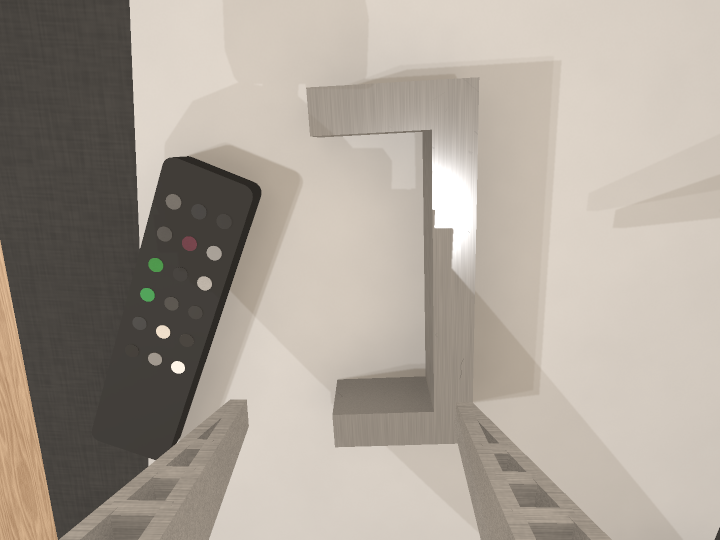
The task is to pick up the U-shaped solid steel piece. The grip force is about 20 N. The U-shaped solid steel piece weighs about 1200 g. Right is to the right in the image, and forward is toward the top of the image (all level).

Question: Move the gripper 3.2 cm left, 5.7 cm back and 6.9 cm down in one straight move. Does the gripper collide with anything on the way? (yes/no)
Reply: no

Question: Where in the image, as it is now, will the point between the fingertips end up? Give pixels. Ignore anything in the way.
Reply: [287, 433]

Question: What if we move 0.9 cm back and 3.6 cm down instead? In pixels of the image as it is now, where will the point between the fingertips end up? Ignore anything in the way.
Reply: [355, 374]

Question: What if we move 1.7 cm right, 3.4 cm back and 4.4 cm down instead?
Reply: [400, 423]

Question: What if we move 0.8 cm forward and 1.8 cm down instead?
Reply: [353, 354]

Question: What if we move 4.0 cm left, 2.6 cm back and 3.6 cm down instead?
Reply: [243, 415]

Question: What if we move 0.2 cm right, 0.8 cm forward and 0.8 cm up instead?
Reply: [359, 406]
